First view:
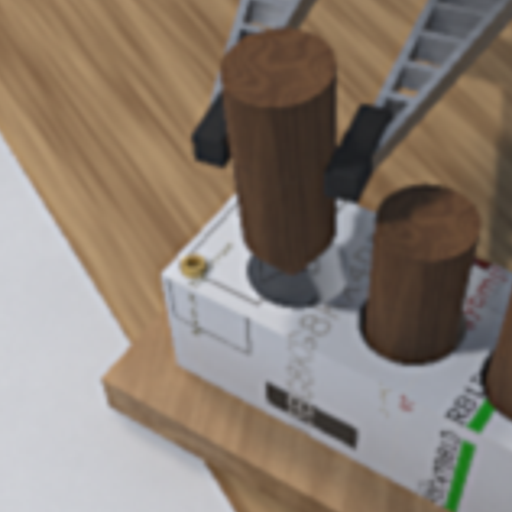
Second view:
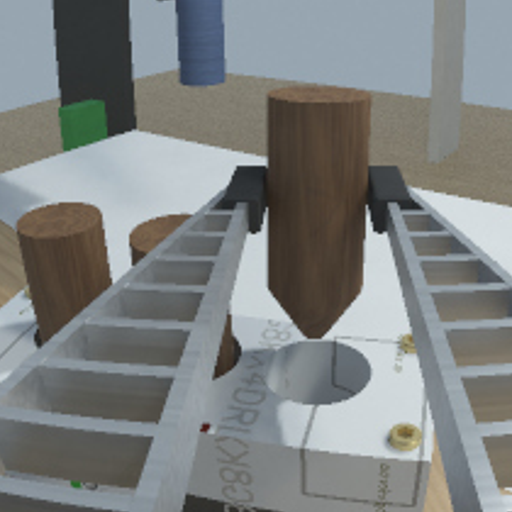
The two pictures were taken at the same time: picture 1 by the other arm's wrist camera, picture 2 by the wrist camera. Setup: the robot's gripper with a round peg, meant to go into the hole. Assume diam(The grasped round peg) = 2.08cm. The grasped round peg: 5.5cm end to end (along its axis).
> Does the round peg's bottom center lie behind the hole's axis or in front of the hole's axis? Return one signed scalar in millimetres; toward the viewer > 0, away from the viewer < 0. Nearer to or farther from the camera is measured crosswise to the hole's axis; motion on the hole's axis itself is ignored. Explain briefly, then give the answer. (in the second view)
The second view: bottom at [314, 333], hole at [317, 370]
The first view: bottom at [291, 266], hole at [297, 268]
Let g be the gap along the axis, d the offset away from the second view's camera, and s the offset to the right in the second view
s ≈ -0.7 mm
In the second view it looks 8.5 mm out along the axis: 0.79 g + 0.62 d = 8.5
In the first view it looks 0.6 mm out along the axis: 0.67 g - 0.69 d + 0.28 s = 0.6
Solving: g = 6.6 mm, d = 5.3 mm
So: -5.3

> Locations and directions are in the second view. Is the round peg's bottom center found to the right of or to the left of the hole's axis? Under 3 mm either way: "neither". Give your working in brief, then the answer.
Bottom at [314, 333], hole at [317, 370]
Gap along the axis ≈ 6.6 mm
Pushed straight in, it lands at [314, 356]
Its miss has a component of 3.1 px to the left
Scale that way ≈ 4.38 px/mm
Offset = 3.1 / 4.38 = 0.7 mm
So: neither

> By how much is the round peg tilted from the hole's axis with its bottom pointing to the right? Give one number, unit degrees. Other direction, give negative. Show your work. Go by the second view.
Bottom at [314, 333]
50 mm back along its center line: [318, 116]
If it were straight, that would be at [313, 118]
The difference has a component of 5.3 px to the right
At about 5.05 px/mm, that's 5.3 / 5.05 = 1.0 mm
Its top leans asin(1.0 / 50) = 1° that way, so its bottom points to the left
So: -1

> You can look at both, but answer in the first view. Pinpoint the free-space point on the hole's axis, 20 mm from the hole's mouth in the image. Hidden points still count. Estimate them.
[297, 206]

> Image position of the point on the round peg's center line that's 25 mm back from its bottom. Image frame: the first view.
[286, 186]

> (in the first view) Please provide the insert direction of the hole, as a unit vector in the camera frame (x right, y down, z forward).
[0.05, 0.52, 0.85]

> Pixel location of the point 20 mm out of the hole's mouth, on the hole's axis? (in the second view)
[317, 295]

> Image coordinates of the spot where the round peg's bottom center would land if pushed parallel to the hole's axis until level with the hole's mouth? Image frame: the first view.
[292, 285]
